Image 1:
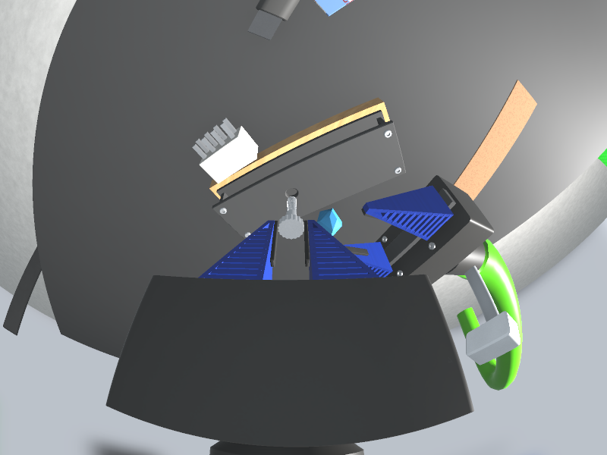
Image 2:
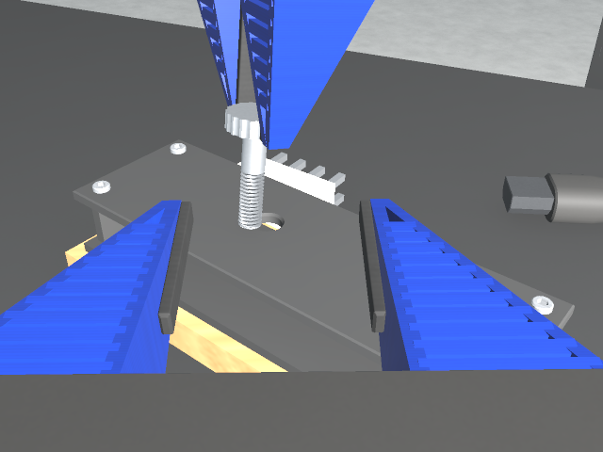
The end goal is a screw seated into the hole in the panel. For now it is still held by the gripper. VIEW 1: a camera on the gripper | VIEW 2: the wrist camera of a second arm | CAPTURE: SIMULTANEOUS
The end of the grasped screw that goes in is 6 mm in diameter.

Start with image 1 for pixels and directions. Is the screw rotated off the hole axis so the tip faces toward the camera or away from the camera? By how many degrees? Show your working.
If it were straight, the screw would be seen about 40° from end-on
It's seen about 33° from end-on
Its back end leans 40 - 33 = 7° toward the camera, so its tip points away from the camera
=> away, 7°
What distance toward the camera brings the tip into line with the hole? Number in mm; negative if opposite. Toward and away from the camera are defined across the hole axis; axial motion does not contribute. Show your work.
Image 1: tip at [292, 199], hole at [291, 193]
Image 2: tip at [249, 224], hole at [267, 221]
Let g be the gap along the axis, d the offset away from image 1's camera, and s the offset to the right in image 1
s ≈ -0.3 mm
In image 1 it looks 4.1 mm out along the axis: 0.62 g + 0.78 d = 4.1
In image 2 it looks -0.5 mm out along the axis: 0.83 g - 0.24 d - 0.51 s = -0.5
Solving: g = 0.6 mm, d = 4.8 mm
=> 4.8
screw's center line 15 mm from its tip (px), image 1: [291, 213]
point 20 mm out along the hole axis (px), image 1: [294, 215]
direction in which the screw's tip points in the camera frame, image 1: [-0.01, -0.64, 0.77]
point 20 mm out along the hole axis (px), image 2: [265, 152]
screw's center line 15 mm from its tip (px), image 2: [253, 169]
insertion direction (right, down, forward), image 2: [-0.01, 0.82, 0.57]
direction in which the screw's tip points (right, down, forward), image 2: [-0.09, 0.88, 0.46]
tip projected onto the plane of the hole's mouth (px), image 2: [249, 226]
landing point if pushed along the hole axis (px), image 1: [291, 199]
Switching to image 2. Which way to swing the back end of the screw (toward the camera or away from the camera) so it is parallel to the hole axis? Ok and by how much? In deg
toward, 7°
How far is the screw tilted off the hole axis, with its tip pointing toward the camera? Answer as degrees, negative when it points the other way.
7
